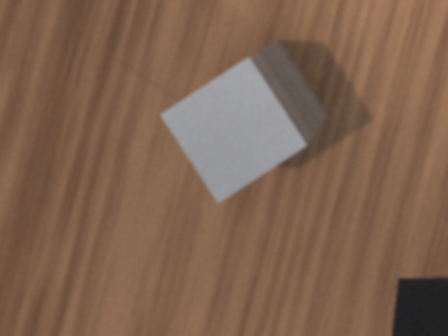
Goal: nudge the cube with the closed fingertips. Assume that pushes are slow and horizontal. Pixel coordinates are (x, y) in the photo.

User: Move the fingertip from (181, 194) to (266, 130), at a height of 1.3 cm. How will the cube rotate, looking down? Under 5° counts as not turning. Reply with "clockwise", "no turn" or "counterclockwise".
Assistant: counterclockwise
